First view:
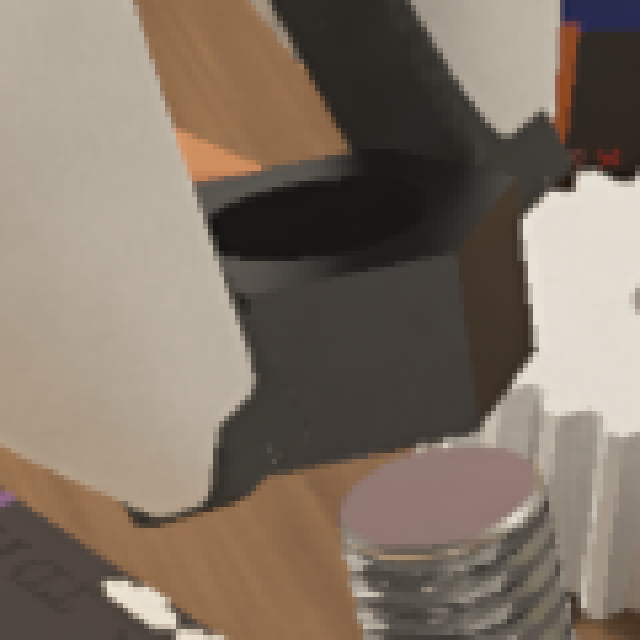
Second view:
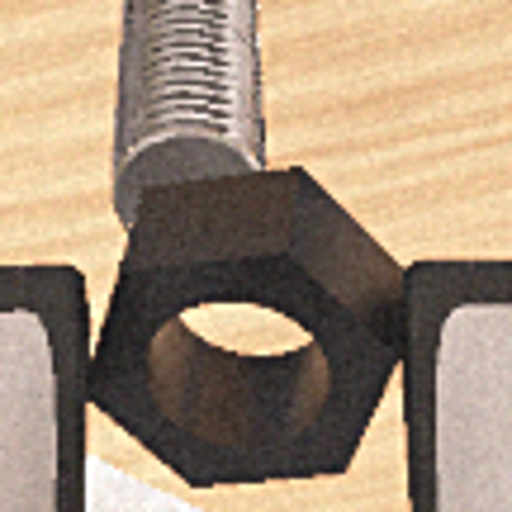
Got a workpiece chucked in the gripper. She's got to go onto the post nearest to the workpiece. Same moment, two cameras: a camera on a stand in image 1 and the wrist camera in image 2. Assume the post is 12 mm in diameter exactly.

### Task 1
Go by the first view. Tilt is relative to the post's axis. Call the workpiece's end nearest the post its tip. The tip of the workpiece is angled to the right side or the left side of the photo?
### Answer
It is angled to the left side.
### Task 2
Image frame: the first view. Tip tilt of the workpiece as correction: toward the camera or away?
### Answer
As correction, the tip should be tilted 7° away from the camera.
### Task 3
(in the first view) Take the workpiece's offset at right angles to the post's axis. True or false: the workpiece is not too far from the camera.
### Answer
True
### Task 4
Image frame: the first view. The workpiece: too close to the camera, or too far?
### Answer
Too close
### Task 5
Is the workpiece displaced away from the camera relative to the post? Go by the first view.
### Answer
No
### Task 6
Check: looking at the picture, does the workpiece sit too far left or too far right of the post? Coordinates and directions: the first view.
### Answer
Too far left
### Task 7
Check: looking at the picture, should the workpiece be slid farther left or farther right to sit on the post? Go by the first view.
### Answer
Farther right
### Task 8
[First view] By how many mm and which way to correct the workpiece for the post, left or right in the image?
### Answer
4.2 mm right
